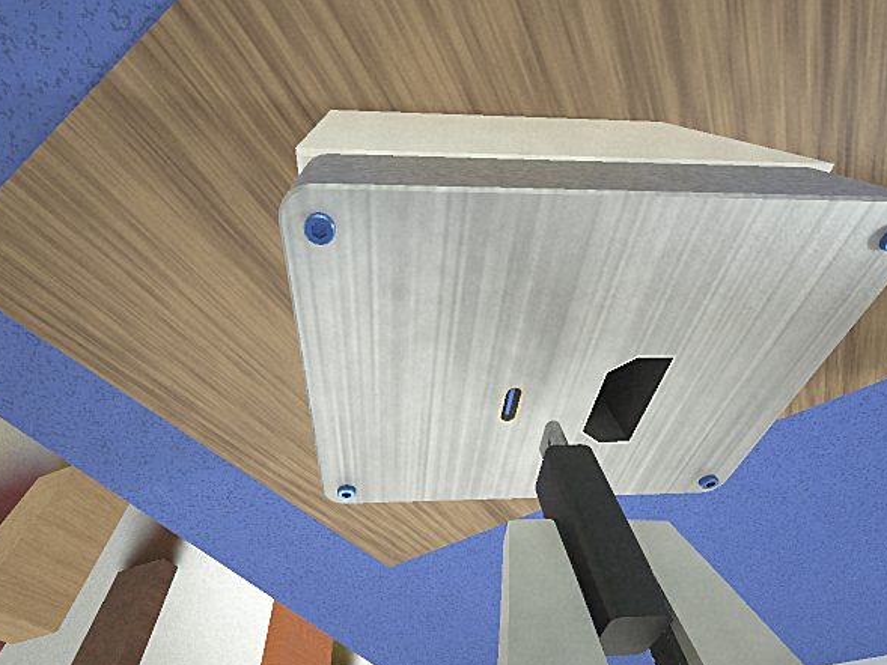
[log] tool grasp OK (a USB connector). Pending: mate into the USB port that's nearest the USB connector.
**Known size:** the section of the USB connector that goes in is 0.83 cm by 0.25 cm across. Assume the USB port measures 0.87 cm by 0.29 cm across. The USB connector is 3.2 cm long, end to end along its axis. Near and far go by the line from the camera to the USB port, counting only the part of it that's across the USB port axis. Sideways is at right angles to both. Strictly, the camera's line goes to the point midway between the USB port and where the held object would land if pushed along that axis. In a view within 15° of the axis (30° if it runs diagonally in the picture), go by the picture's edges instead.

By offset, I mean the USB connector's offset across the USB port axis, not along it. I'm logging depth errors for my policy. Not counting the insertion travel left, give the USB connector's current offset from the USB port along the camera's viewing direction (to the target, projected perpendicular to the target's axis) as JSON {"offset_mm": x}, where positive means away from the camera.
{"offset_mm": 4}
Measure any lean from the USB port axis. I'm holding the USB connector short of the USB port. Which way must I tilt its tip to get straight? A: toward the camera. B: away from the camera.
A
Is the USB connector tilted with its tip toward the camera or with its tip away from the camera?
It's tilted 2.2° with its tip away from the camera.
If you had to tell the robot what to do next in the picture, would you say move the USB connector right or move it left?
I'd say move it left.
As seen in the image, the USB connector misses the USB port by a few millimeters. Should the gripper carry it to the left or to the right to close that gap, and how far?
To the left, 4 mm
